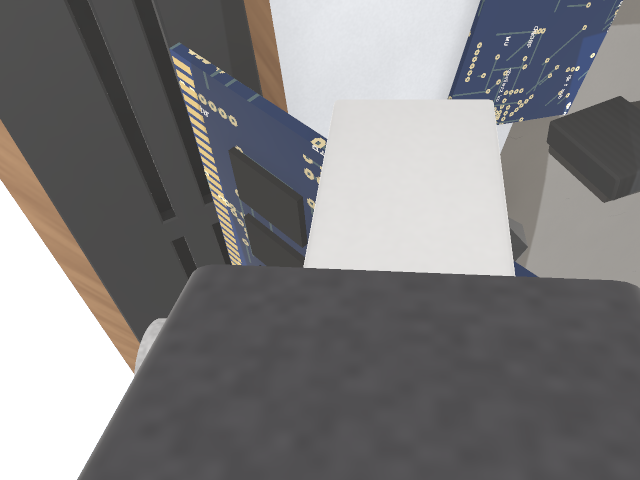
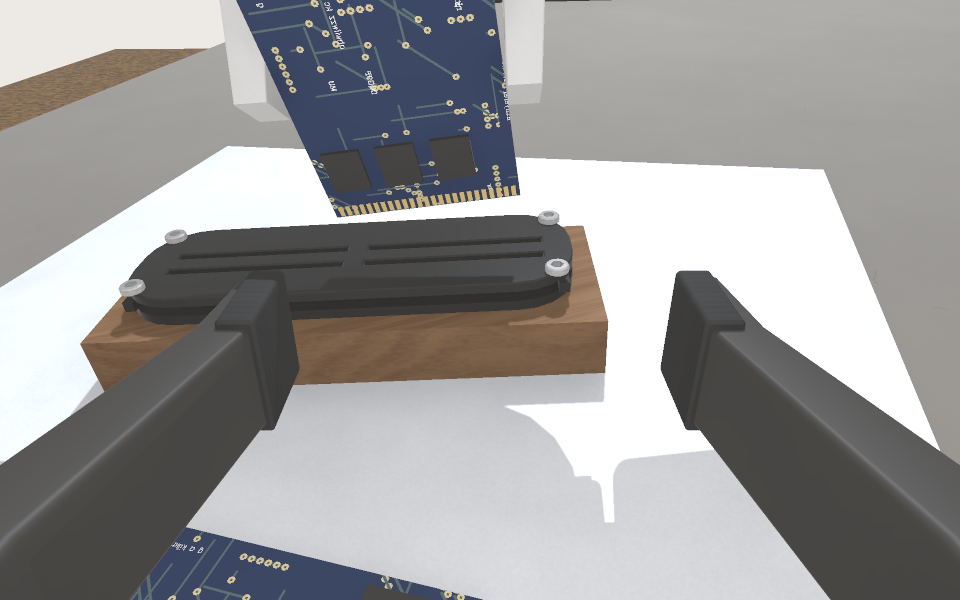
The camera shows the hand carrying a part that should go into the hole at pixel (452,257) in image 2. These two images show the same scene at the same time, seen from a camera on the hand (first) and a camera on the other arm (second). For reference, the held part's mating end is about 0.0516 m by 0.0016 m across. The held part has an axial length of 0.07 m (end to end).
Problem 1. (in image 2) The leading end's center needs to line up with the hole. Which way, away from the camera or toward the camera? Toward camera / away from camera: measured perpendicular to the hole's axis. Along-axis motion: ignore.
Toward
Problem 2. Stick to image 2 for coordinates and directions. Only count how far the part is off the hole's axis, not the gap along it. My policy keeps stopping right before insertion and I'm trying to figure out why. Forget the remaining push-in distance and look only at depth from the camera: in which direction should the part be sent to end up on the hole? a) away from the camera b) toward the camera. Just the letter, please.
b
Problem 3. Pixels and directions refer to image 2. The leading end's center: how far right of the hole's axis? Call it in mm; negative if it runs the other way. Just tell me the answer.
-5
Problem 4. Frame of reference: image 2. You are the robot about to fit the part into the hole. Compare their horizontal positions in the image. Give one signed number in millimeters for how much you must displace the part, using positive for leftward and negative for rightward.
-5 mm
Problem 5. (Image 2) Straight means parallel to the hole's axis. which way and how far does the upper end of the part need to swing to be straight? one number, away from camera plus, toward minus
+19°
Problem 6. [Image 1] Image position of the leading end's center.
(211, 181)
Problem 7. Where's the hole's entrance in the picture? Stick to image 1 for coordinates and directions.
(176, 96)
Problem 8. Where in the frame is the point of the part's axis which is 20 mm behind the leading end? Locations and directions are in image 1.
(299, 250)
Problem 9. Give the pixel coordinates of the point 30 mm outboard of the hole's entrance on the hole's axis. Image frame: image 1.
(238, 207)
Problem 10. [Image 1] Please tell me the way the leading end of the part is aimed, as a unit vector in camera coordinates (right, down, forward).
[-0.71, -0.54, 0.44]
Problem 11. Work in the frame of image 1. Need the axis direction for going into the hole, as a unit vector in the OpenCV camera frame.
[-0.43, -0.66, 0.61]
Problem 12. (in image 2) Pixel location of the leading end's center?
(427, 205)
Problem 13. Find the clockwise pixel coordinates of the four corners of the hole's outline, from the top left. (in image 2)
(363, 259), (543, 251), (544, 255), (362, 264)
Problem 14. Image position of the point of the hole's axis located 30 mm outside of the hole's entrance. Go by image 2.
(443, 159)
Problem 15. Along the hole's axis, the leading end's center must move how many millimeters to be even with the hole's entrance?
17 mm
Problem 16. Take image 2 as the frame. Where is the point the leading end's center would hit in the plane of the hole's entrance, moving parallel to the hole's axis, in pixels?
(433, 257)
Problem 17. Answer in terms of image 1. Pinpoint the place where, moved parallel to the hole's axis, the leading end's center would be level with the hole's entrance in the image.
(180, 124)
